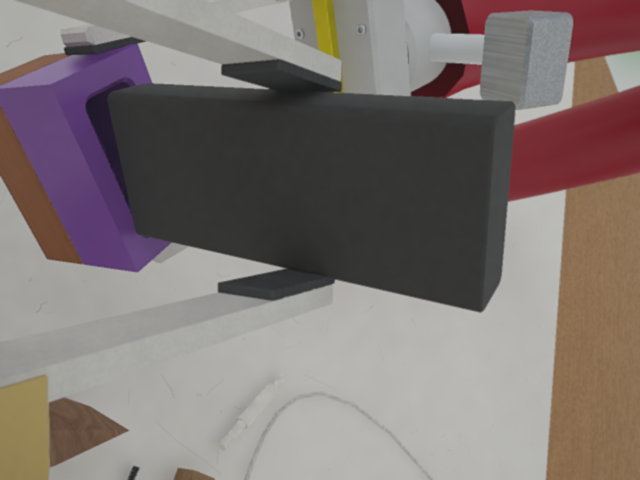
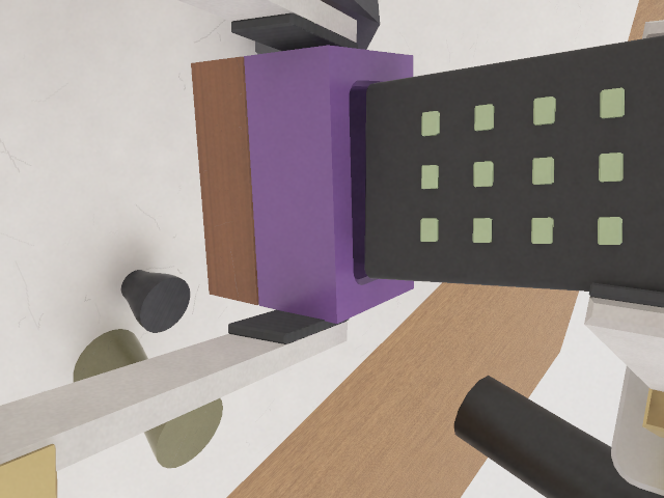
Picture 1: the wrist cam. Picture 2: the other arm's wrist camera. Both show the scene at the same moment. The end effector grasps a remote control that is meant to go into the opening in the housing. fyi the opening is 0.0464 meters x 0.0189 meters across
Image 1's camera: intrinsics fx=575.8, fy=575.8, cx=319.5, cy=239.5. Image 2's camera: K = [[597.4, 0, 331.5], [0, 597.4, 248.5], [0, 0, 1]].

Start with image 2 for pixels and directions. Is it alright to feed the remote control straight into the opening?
No. Tilt the remote control's rear end 5° down in the image and 2° towards the camera, pivoting on its tip. Twist it 10° counterclockwise, as seen from its rear end. Then push it straight in.
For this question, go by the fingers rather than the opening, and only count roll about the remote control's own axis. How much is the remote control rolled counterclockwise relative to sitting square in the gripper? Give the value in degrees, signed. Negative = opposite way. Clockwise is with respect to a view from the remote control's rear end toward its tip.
20
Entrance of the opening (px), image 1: (137, 160)
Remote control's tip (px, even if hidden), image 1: (143, 160)
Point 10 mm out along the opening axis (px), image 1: (161, 160)
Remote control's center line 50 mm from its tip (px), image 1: (274, 179)
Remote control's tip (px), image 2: (384, 183)
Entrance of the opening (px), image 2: (376, 183)
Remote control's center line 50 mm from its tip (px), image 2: (604, 172)
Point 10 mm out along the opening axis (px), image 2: (412, 185)
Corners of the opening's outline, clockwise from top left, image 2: (351, 85), (396, 87), (398, 266), (356, 282)
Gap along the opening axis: 2.2 mm
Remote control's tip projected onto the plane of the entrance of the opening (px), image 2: (376, 183)
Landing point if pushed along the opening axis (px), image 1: (138, 160)
